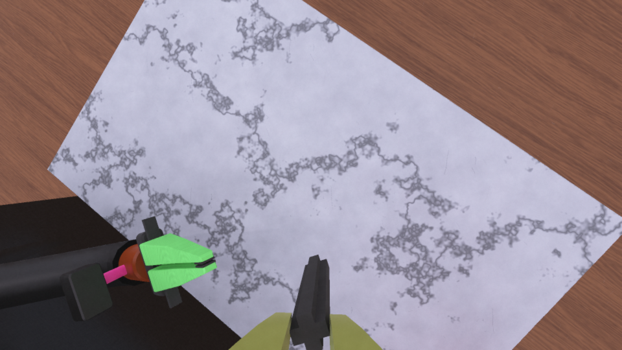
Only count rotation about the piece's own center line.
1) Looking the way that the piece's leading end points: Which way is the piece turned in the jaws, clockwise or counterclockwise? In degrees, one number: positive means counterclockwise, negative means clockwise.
+19

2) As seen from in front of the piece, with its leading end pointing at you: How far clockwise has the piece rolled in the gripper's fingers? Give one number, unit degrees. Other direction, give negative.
+19

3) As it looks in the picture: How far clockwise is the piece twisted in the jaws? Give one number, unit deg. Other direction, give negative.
-19

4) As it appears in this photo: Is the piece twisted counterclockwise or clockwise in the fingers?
Counterclockwise
